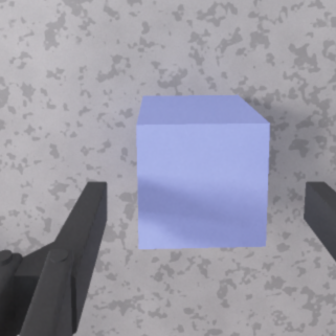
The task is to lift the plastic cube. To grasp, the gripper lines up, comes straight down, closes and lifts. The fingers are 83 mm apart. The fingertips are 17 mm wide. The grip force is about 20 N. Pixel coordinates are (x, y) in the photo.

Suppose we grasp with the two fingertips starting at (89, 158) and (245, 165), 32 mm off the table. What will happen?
A finger hits the plastic cube on the way in.
